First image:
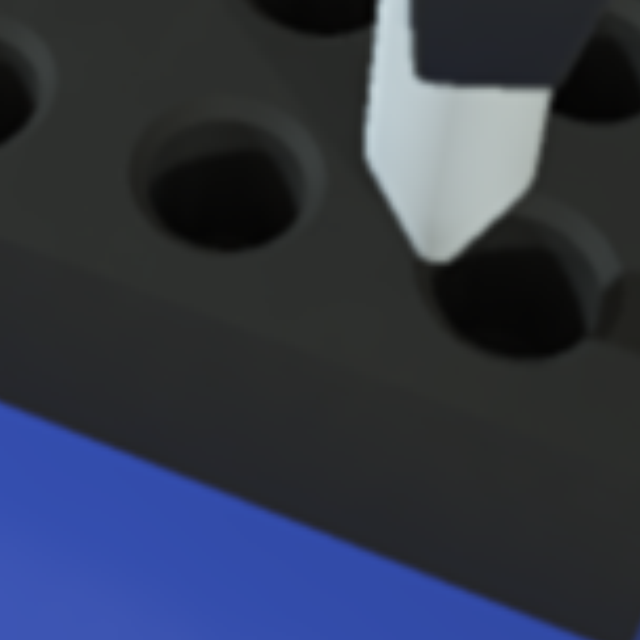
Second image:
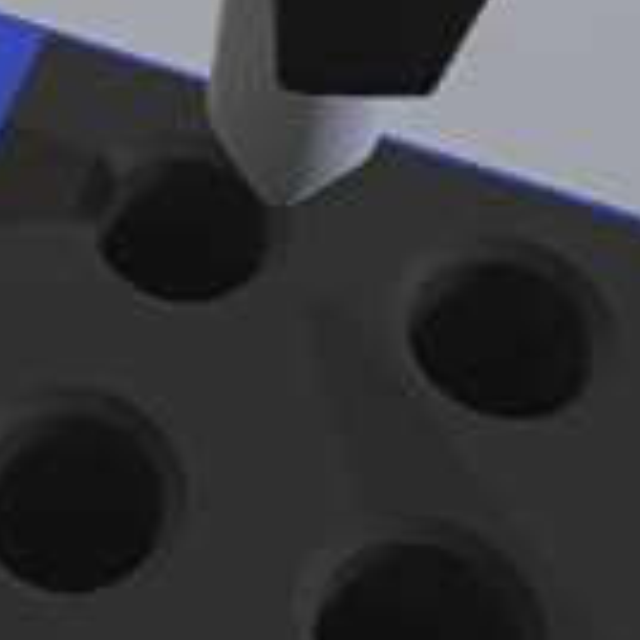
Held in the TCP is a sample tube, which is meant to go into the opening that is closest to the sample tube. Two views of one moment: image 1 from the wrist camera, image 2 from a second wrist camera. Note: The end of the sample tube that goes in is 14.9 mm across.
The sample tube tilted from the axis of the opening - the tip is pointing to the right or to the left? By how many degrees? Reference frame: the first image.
Right, 1.8°
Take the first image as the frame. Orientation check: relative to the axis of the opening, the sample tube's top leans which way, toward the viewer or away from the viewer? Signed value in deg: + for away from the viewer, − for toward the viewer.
4.3
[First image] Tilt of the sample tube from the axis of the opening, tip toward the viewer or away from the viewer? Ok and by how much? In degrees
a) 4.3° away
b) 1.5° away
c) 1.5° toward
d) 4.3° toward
d
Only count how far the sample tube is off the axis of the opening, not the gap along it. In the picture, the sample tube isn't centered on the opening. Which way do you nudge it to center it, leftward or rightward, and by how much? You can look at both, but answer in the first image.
Rightward, 8 mm
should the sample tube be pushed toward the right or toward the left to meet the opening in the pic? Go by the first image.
toward the right
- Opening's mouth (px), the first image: (518, 274)
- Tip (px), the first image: (435, 245)
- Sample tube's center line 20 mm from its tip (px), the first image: (457, 99)
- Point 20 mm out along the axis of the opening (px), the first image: (550, 147)
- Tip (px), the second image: (277, 189)
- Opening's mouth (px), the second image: (182, 217)
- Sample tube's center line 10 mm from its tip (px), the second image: (289, 128)
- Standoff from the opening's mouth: 5 mm
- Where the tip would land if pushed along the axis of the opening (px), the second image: (272, 218)
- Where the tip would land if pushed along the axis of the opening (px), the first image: (430, 272)
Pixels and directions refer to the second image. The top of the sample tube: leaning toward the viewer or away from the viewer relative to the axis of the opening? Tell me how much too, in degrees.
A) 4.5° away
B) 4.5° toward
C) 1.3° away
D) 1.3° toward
B
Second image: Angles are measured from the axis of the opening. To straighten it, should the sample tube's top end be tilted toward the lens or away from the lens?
Away from the lens, 4.5 degrees.
